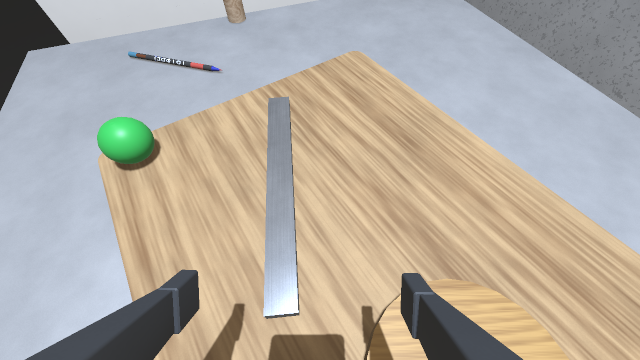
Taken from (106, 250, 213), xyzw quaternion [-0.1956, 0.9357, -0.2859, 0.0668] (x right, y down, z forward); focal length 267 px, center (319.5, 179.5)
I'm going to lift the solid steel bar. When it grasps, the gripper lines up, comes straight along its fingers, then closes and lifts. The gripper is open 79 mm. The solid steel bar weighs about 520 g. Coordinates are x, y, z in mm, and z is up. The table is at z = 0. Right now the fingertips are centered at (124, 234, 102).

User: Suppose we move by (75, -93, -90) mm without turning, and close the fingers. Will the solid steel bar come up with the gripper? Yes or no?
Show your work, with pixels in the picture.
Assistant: Open fingertips: (235, 178) and (321, 178)
Their height above the table: 12 mm
Way in: clear.
The fingers overlap it by 6 mm from their tips.
Width at the pads: 24 mm
Once gripped, the pads press on it about 10° from head-on.
Weight: about 520 g
Center of mass: (280, 181)
The pads can hold that.
Answer: Yes
